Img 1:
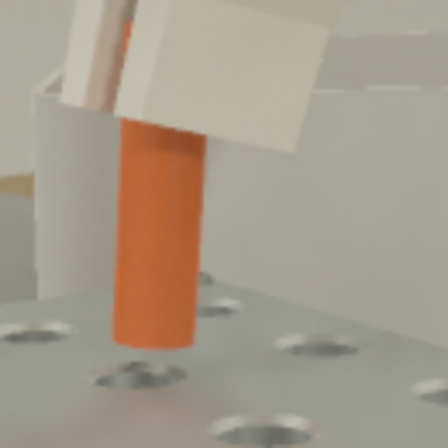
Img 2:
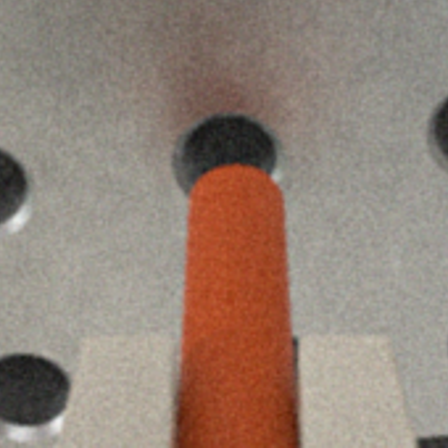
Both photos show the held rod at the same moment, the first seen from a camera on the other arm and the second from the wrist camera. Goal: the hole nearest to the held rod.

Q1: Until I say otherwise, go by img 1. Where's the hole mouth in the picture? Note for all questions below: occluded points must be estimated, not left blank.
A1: [136, 375]
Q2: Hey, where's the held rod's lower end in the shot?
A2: [153, 340]
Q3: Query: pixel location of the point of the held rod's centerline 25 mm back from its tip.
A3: [162, 164]
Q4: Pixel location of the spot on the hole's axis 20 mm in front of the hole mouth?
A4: [134, 236]
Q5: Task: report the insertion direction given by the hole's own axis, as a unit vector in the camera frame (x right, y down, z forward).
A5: [0.03, 0.95, 0.31]
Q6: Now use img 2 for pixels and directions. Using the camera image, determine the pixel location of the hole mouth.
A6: [229, 162]
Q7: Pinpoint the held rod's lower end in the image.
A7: [236, 205]
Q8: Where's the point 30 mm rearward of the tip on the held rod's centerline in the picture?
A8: [237, 398]
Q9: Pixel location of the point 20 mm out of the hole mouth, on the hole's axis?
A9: [228, 264]
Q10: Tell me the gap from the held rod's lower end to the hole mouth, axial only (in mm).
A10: 4.6 mm
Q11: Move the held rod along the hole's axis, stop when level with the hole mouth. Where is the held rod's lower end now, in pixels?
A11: [236, 184]
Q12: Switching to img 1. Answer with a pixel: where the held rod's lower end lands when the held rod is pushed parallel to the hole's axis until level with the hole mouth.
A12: [153, 371]
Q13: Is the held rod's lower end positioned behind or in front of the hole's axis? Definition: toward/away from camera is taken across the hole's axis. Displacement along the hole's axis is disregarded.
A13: behind
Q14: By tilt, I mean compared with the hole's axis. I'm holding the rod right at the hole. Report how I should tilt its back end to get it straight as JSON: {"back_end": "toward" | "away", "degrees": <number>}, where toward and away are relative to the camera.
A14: {"back_end": "toward", "degrees": 2}
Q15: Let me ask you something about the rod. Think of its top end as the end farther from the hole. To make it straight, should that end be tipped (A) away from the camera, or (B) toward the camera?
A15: B
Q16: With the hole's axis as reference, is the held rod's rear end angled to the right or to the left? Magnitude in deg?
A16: right, 3°
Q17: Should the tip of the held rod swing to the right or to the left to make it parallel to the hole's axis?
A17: right
